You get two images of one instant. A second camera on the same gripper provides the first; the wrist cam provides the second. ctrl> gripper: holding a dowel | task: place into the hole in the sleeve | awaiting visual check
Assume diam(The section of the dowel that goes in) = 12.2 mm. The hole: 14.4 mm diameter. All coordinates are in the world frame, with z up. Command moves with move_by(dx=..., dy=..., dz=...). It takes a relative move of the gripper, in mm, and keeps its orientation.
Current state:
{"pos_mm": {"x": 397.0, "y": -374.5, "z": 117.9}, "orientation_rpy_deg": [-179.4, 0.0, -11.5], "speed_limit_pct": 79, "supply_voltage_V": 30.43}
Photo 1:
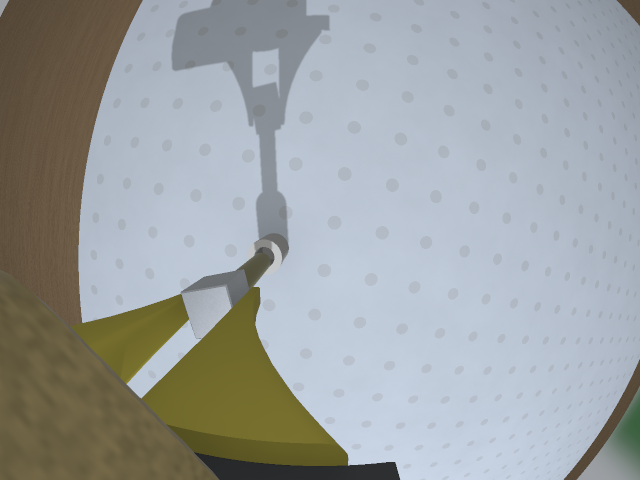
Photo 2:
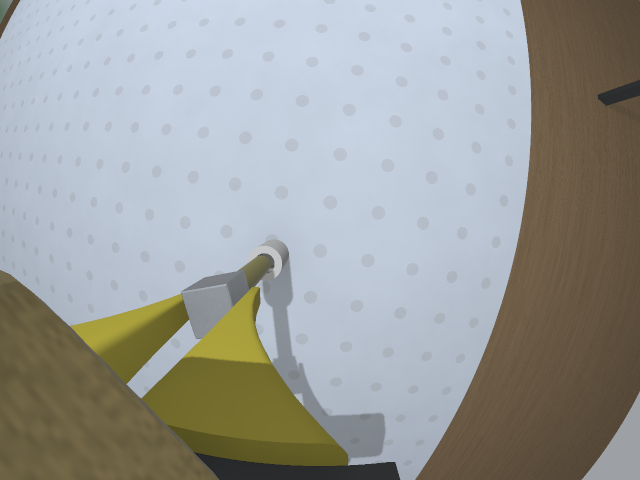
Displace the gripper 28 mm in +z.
move_by(dx=0.0, dy=0.0, dz=28.0)
